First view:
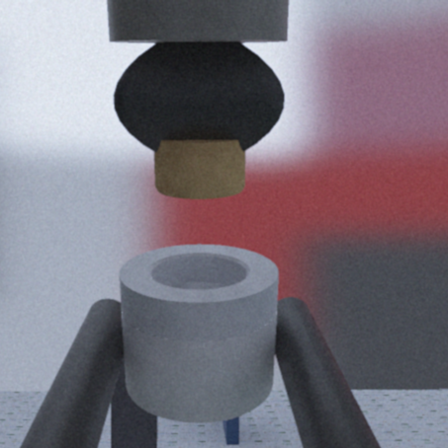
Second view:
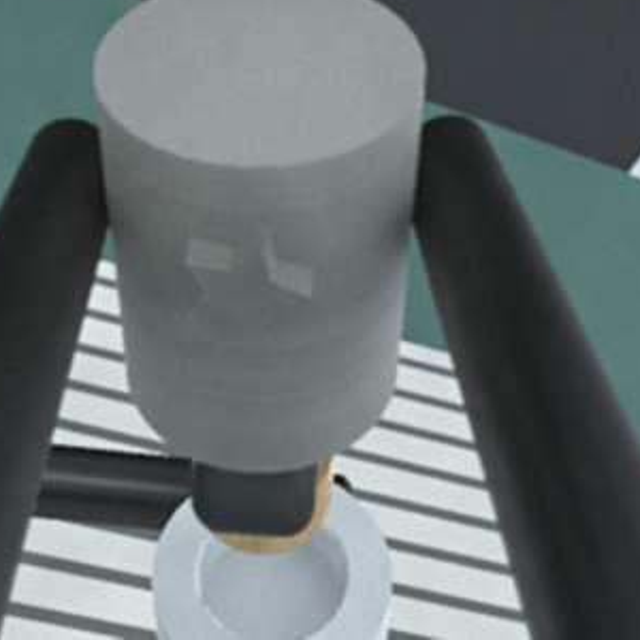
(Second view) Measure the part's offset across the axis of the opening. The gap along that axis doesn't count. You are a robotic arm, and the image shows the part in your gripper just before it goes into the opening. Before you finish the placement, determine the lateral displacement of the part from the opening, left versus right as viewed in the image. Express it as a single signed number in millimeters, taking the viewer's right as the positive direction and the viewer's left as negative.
-1.0 mm
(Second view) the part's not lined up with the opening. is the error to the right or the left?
to the left
